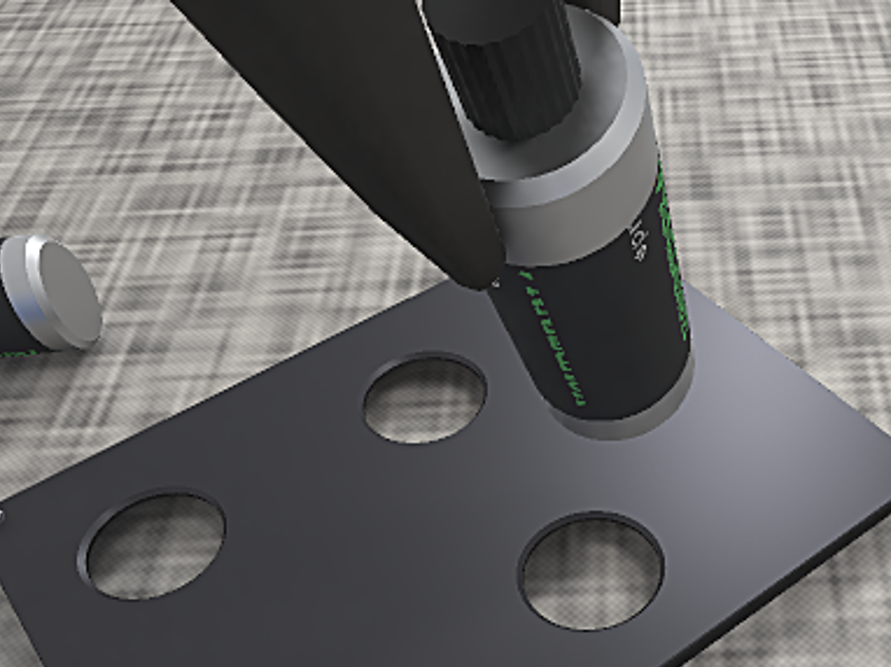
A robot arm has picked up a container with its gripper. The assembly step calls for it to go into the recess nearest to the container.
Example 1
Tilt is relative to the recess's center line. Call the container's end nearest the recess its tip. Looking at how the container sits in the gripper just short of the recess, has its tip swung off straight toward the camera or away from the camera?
Its tip has swung 15° away from the camera.
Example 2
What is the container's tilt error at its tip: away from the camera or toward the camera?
The tip is off by 15° away from the camera.
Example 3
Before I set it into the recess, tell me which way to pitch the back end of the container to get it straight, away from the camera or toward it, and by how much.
Away from the camera by 15°
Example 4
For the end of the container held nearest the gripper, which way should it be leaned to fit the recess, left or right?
right
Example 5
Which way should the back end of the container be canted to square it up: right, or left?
It should be canted right.
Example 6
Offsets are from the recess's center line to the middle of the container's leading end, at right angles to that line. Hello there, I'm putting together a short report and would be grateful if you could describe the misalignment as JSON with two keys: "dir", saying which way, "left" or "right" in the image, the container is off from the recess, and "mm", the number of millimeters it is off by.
{"dir": "right", "mm": 12}
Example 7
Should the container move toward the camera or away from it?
toward
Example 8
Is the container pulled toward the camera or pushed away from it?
pushed
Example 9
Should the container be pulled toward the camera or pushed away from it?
pulled
